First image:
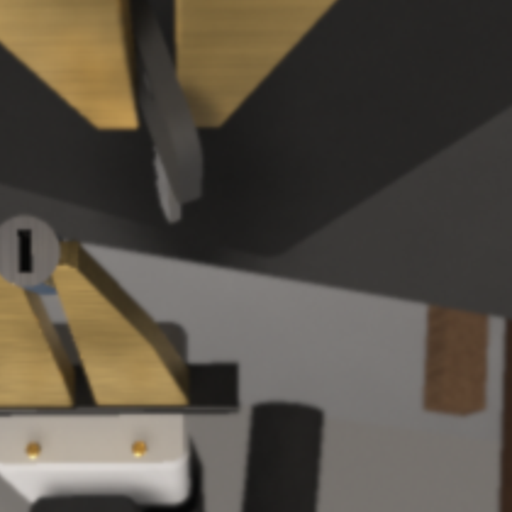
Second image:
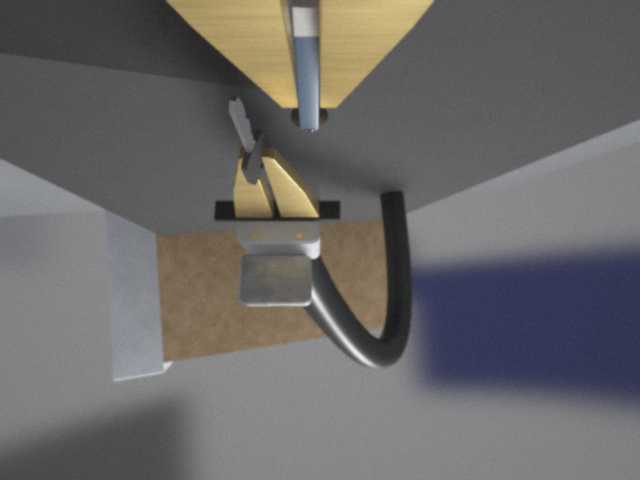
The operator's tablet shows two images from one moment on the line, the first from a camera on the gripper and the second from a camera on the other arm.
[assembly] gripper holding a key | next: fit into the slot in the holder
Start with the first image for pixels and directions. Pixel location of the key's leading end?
[168, 206]
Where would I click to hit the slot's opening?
[25, 251]
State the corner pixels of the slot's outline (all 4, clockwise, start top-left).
[17, 229], [31, 229], [32, 273], [18, 273]
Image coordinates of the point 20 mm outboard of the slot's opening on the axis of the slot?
[2, 237]
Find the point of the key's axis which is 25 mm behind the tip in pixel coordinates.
[165, 159]
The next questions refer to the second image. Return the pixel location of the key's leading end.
[233, 98]
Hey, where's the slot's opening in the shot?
[309, 115]
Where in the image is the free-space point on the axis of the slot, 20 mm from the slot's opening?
[310, 149]
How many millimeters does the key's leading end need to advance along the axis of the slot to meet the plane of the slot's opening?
0.3 mm
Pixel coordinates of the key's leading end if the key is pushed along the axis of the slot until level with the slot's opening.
[233, 97]
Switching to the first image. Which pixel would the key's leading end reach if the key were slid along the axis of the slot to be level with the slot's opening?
[168, 207]
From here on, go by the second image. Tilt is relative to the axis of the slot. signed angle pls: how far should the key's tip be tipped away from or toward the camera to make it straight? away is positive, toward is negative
+7°
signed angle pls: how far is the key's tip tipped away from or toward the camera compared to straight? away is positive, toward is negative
-7°
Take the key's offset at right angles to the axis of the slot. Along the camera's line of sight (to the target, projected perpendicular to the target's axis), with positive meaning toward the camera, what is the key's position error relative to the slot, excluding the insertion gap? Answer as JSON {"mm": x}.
{"mm": -13.6}
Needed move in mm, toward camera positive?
13.6 mm
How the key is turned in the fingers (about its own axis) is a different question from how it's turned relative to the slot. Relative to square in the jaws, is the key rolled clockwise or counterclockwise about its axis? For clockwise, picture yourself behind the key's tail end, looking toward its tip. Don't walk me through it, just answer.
Counterclockwise
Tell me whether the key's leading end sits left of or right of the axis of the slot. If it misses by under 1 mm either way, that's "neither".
Left
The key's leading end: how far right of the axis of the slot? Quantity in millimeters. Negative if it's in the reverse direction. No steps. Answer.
-27.0
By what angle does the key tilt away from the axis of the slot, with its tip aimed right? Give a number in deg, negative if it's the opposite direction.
-2
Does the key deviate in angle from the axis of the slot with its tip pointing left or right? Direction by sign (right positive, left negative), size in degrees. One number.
-2
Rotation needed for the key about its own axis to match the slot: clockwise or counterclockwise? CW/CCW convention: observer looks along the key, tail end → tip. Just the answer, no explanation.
Clockwise
